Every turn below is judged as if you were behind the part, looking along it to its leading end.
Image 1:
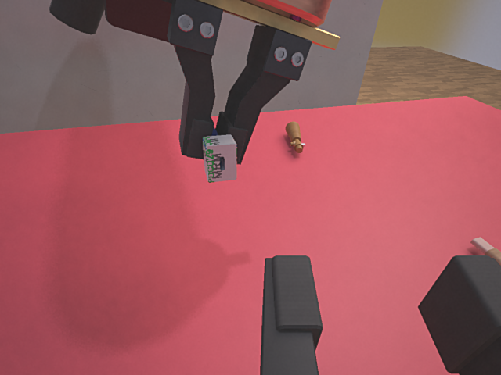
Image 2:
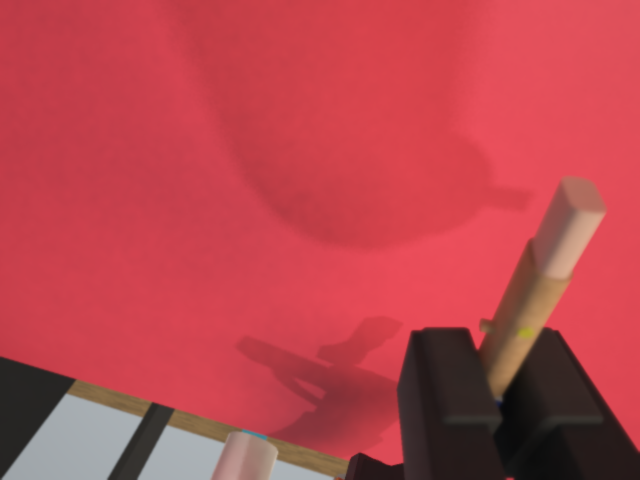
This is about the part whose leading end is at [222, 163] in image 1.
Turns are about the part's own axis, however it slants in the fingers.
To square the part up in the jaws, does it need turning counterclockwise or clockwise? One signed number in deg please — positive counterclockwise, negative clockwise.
16
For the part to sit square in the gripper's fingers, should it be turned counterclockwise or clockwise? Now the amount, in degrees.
counterclockwise, 16°
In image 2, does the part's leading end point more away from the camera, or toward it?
away
